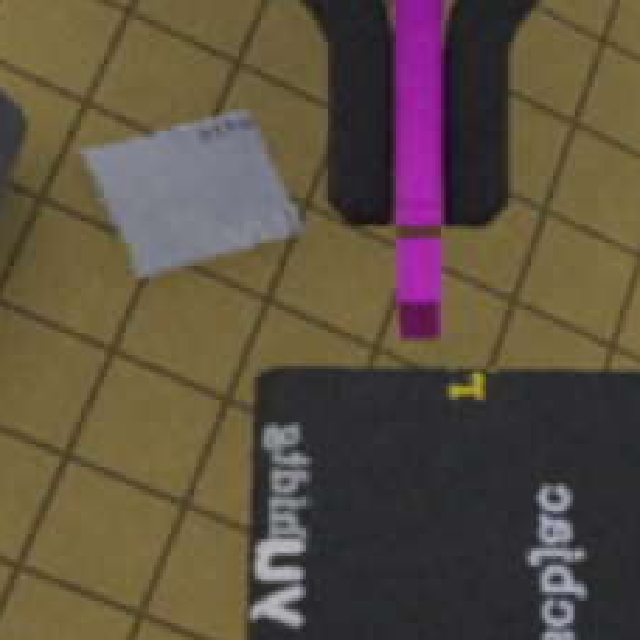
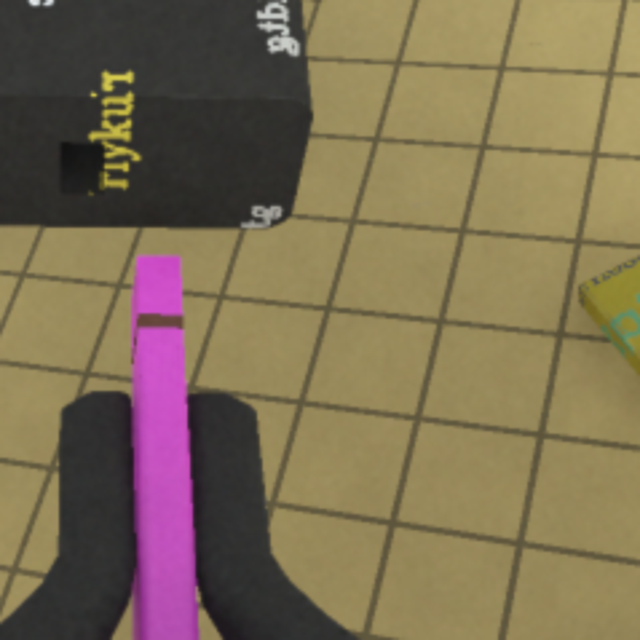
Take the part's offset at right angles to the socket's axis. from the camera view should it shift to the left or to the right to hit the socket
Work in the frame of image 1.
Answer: to the right
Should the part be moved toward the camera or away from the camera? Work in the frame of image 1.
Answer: toward the camera
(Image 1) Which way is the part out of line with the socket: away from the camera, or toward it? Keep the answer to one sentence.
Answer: It is out of line away from the camera.
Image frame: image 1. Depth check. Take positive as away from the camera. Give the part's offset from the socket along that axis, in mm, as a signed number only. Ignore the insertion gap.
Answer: +1.5
